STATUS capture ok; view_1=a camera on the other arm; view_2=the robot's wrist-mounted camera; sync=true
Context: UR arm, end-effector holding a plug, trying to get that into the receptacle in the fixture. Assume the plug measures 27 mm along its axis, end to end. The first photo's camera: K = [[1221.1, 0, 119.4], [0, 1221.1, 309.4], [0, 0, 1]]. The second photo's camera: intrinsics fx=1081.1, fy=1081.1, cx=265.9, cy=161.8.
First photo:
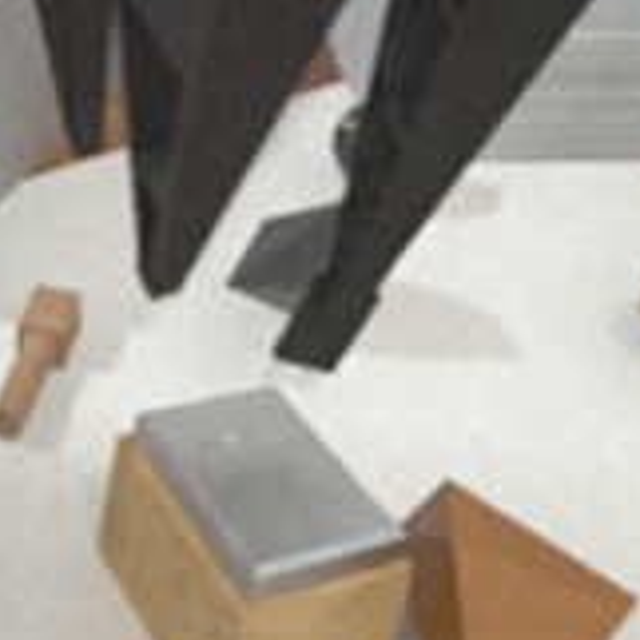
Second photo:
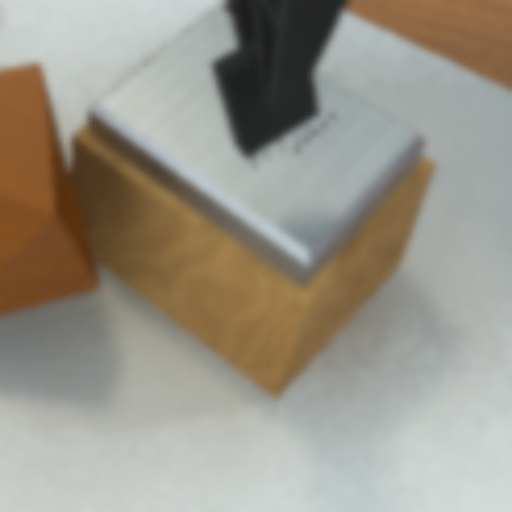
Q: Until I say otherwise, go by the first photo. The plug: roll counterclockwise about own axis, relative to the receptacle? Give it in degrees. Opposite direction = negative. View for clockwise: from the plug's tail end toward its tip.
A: -19

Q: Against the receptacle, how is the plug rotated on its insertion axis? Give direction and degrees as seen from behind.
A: Clockwise 19°

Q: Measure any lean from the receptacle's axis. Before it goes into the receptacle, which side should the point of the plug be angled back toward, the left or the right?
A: It should be angled back toward the right.

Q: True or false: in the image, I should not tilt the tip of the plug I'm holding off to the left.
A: True

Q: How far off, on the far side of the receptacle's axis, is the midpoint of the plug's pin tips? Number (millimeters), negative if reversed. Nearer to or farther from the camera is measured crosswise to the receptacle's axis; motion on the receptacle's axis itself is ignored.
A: 10.9

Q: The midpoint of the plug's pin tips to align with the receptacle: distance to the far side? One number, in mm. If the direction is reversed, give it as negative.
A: -10.9

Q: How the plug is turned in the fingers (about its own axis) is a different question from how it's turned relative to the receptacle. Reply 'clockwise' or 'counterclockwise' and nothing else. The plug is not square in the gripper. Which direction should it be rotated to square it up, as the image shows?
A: clockwise

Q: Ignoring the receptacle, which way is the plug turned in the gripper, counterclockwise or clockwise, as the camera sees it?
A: It's turned counterclockwise in the gripper.

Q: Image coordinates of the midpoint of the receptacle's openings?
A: (227, 442)

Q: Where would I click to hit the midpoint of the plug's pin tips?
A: (288, 385)

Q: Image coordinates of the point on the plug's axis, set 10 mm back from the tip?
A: (310, 349)

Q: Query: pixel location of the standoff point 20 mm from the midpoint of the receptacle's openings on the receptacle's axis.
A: (246, 364)

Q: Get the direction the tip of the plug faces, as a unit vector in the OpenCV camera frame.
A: [-0.37, 0.75, 0.54]

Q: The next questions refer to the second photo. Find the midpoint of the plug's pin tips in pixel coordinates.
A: (282, 152)

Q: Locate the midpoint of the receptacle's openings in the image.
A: (315, 132)

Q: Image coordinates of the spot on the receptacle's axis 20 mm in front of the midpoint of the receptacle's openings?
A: (330, 53)

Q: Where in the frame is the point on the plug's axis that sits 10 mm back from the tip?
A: (274, 116)

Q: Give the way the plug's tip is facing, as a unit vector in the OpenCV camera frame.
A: [0.14, 0.54, 0.83]

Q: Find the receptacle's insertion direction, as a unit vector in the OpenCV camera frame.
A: [-0.09, 0.61, 0.79]

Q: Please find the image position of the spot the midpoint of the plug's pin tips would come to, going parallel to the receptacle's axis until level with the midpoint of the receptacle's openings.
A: (276, 188)

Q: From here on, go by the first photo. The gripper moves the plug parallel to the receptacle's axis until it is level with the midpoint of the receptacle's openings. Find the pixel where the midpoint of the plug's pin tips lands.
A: (278, 422)
